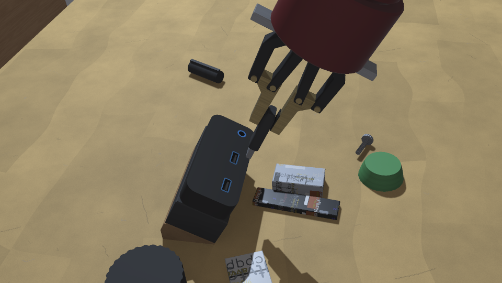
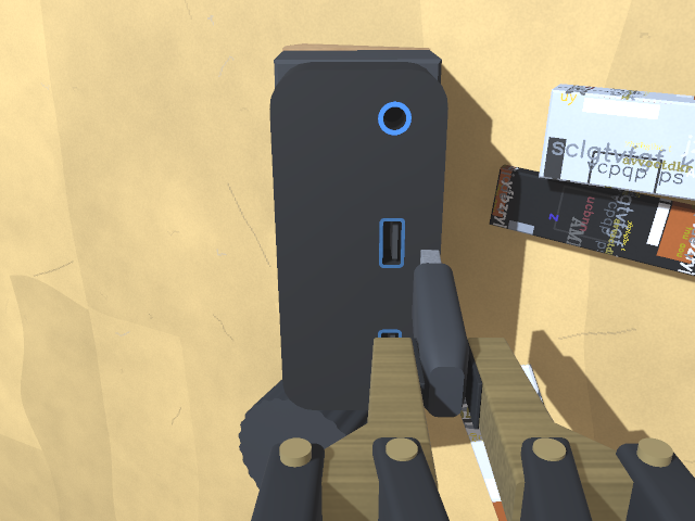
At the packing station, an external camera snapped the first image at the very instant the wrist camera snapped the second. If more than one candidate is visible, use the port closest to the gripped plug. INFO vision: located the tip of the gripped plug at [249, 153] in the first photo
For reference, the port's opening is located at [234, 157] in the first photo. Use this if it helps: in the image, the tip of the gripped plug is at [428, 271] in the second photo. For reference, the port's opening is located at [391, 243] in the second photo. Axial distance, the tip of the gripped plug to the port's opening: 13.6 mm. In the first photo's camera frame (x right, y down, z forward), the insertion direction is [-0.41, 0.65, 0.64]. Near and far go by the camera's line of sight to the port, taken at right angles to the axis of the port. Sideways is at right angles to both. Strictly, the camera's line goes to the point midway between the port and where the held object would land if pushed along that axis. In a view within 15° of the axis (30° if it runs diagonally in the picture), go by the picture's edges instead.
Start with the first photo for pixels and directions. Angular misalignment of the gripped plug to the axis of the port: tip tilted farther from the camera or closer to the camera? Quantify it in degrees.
2° farther
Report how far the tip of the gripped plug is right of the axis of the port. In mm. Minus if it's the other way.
8.7
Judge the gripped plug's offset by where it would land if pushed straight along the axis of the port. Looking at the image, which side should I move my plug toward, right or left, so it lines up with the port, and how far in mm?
Left, 8.7 mm
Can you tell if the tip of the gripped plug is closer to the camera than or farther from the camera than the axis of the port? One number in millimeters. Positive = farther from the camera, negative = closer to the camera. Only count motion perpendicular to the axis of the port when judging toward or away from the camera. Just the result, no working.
-0.8
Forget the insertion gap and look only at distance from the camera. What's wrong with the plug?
Too close to the camera.
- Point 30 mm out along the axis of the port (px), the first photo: [248, 134]
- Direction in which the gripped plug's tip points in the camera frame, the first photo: [-0.35, 0.65, 0.67]
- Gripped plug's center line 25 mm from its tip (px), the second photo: [435, 320]
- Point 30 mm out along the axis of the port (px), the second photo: [400, 290]
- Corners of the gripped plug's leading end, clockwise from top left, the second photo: [420, 249], [439, 249], [436, 293], [418, 293]
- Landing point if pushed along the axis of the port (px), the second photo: [423, 251]
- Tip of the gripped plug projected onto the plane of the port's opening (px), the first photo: [242, 163]
